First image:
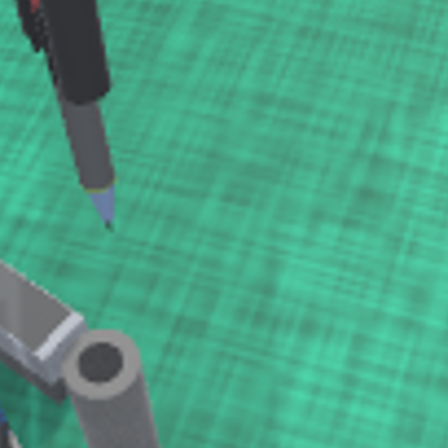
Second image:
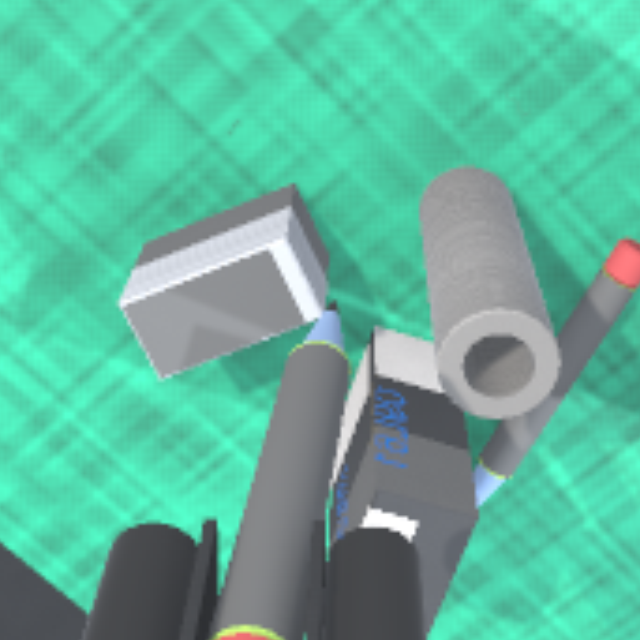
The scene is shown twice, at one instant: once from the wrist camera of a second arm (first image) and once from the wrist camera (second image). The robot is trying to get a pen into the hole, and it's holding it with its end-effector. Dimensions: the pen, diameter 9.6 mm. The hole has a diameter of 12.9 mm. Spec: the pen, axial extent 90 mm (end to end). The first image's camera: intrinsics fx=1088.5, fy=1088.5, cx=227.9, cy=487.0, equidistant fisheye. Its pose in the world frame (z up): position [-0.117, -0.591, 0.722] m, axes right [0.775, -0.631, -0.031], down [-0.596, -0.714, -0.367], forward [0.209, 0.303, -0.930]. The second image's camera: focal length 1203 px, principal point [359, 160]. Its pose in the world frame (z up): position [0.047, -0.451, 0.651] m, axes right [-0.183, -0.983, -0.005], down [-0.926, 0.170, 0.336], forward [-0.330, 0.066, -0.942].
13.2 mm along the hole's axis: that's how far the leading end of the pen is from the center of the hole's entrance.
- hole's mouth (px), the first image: [100, 362]
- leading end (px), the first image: [111, 231]
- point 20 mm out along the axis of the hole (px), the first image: [89, 326]
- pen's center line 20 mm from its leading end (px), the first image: [99, 184]
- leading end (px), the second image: [334, 302]
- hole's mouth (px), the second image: [498, 366]
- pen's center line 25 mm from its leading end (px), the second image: [315, 380]
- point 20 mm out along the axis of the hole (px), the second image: [511, 427]
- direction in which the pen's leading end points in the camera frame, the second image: [0.08, -0.34, 0.94]
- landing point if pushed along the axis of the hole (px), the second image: [335, 268]
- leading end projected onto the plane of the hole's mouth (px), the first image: [116, 257]
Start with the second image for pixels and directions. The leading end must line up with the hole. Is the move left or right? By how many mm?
26.9 mm right
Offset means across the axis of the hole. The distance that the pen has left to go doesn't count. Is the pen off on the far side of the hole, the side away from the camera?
No
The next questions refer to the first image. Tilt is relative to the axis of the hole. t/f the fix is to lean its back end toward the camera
true
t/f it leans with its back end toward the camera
false
